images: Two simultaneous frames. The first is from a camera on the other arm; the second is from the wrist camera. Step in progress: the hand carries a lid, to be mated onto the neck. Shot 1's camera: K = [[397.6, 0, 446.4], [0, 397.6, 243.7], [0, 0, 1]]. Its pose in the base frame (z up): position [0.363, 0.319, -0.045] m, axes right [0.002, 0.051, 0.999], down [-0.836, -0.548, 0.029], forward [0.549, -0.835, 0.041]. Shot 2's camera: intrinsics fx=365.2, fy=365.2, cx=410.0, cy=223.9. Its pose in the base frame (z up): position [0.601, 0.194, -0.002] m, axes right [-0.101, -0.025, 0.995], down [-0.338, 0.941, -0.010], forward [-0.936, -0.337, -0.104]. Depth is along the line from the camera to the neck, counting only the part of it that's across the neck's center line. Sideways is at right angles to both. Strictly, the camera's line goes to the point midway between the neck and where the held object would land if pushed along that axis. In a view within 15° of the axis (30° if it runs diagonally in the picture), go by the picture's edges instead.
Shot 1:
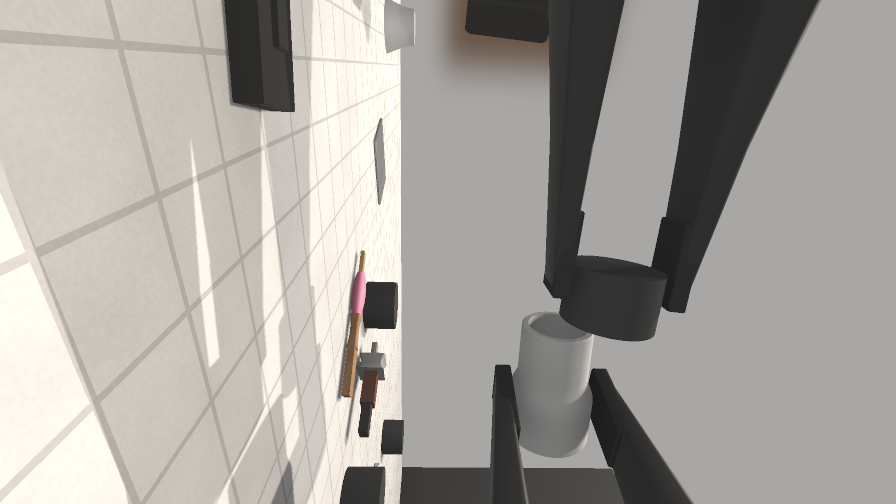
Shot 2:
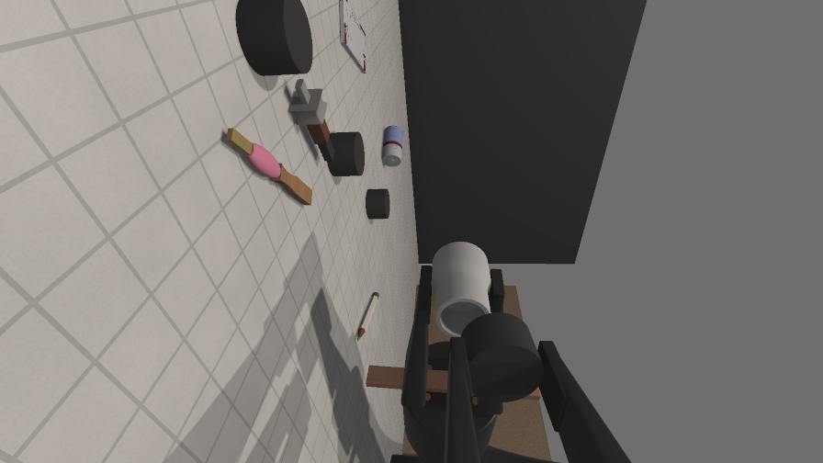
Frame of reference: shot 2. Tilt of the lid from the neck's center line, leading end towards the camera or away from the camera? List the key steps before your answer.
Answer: Leading end at (495, 339)
20 mm back along its center line: (504, 373)
If it were straight, that would be at (500, 375)
The difference has a component of 1.2 px towards the camera
At about 1.65 px/mm, that's 1.2 / 1.65 = 0.7 mm
Its tail end leans asin(0.7 / 20) = 2° that way, so its leading end points away from the camera
So: away
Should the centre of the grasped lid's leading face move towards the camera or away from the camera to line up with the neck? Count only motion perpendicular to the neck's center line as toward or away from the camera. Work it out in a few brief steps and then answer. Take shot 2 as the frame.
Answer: Shot 2: leading end at (495, 339), neck at (463, 319)
Shot 1: leading end at (605, 321), neck at (557, 325)
Let g be the gap along the axis, d the offset away from shot 2's camera, and s the offset to the right in shot 2
s ≈ 13.8 mm
In shot 2 it looks 9.6 mm out along the axis: 0.67 g + 0.74 d - 0.04 s = 9.6
In shot 1 it looks 4.1 mm out along the axis: 0.91 g - 0.37 d + 0.18 s = 4.1
Solving: g = 5.4 mm, d = 8.9 mm
So: towards
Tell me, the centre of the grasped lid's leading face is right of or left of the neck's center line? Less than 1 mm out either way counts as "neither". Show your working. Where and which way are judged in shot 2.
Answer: Leading end at (495, 339), neck at (463, 319)
Gap along the axis ≈ 5.4 mm
Pushed straight on, it lands at (493, 331)
Its miss has a component of 29.1 px right
Scale that way ≈ 2.11 px/mm
Offset = 29.1 / 2.11 = 13.8 mm
So: right
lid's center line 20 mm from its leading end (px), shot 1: (615, 268)
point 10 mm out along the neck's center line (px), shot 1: (560, 301)
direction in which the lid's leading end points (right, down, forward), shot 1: [-0.11, 0.97, 0.20]
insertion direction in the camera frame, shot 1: [-0.04, 0.97, 0.25]
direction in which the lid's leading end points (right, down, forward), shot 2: [0.02, -0.42, 0.91]
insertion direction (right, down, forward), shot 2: [0.09, -0.47, 0.88]
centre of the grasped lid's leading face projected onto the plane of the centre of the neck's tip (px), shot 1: (603, 335)
